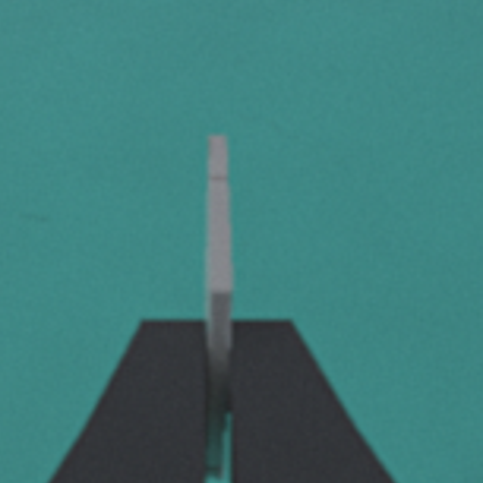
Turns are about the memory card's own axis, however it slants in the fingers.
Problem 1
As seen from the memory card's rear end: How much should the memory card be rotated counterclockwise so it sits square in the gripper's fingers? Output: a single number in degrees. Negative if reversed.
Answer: +1.9

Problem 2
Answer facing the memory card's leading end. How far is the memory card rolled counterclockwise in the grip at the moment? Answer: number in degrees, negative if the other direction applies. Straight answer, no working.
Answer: +1.9

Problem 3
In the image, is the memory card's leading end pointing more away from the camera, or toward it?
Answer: away
